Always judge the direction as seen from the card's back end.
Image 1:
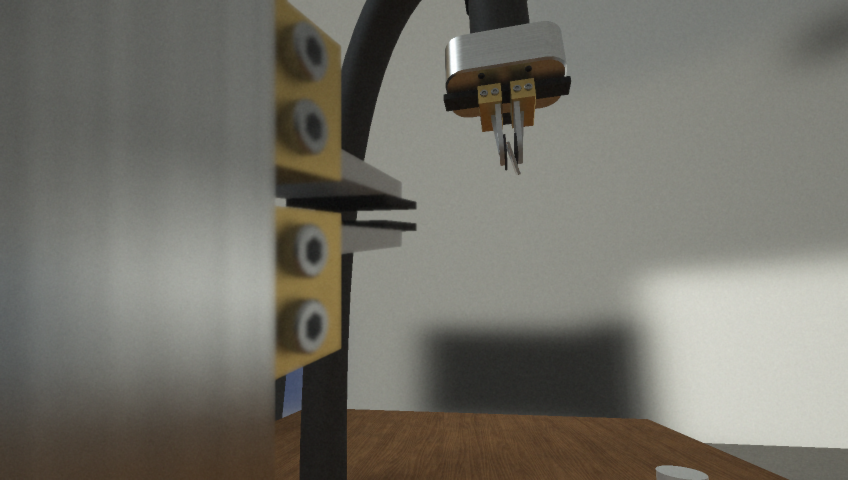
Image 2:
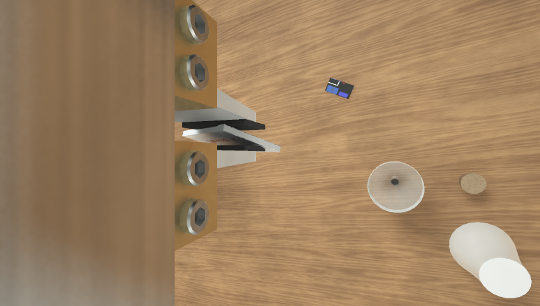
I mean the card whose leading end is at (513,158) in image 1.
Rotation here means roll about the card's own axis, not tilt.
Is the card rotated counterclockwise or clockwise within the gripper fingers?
clockwise
